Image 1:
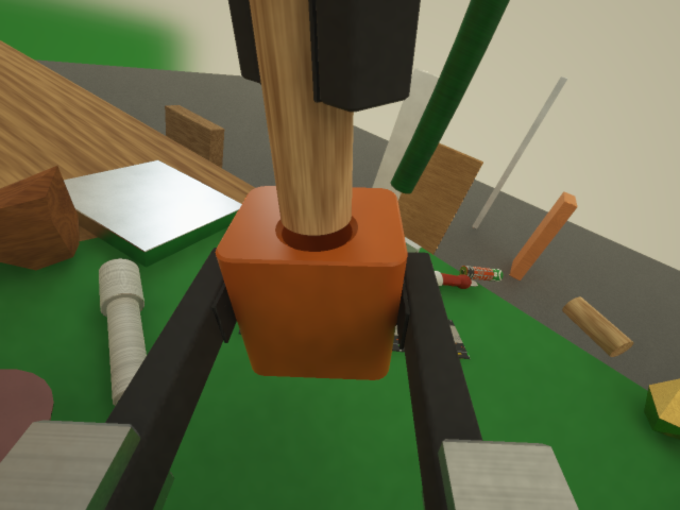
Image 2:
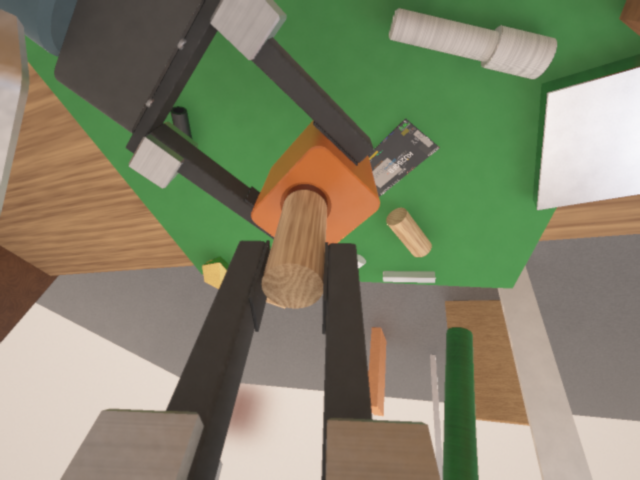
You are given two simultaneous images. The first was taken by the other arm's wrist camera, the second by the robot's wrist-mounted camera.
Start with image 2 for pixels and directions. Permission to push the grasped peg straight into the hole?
Yes. It's lined up and straight, so slide it straight in.
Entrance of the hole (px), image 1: (316, 226)
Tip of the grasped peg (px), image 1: (316, 215)
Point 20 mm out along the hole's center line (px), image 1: (313, 173)
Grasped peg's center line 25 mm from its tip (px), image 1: (311, 141)
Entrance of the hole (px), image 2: (305, 205)
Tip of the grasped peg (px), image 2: (305, 209)
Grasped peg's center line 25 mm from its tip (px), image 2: (300, 235)
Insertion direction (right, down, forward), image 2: [0.04, -0.59, 0.81]
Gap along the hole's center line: 4.7 mm
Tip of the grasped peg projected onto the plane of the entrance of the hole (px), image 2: (305, 205)
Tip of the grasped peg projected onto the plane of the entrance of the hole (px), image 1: (316, 226)

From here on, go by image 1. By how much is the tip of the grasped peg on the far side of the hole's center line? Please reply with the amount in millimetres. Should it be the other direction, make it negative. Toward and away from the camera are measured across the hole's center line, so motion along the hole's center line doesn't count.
0.0
